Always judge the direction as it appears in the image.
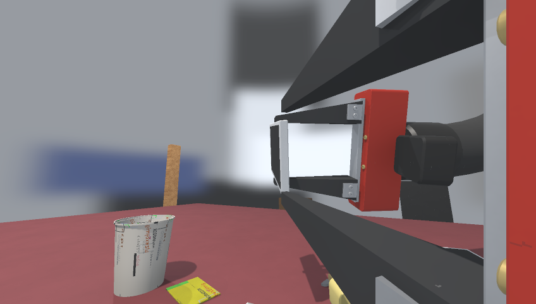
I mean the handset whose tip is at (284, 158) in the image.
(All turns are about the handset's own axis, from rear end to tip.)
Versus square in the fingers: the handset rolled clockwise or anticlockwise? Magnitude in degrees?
2.8 degrees anticlockwise
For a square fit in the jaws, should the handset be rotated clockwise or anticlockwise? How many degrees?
2.8 degrees clockwise
